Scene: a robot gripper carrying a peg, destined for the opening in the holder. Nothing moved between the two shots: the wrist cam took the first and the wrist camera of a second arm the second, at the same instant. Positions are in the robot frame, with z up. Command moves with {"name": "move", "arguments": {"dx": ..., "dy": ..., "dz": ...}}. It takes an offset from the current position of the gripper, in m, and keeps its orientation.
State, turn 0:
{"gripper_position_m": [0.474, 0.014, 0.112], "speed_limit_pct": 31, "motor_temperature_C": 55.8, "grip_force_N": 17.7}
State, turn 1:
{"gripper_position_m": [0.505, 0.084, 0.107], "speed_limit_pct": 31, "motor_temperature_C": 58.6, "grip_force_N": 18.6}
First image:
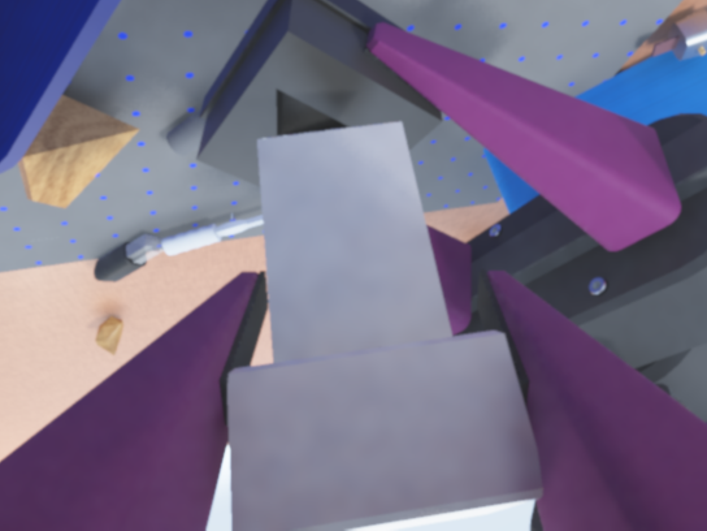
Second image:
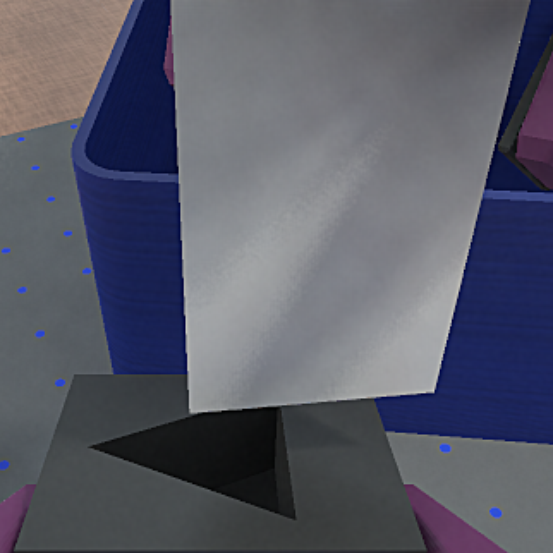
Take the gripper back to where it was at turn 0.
{"name": "move", "arguments": {"dx": -0.031, "dy": -0.070, "dz": 0.005}}
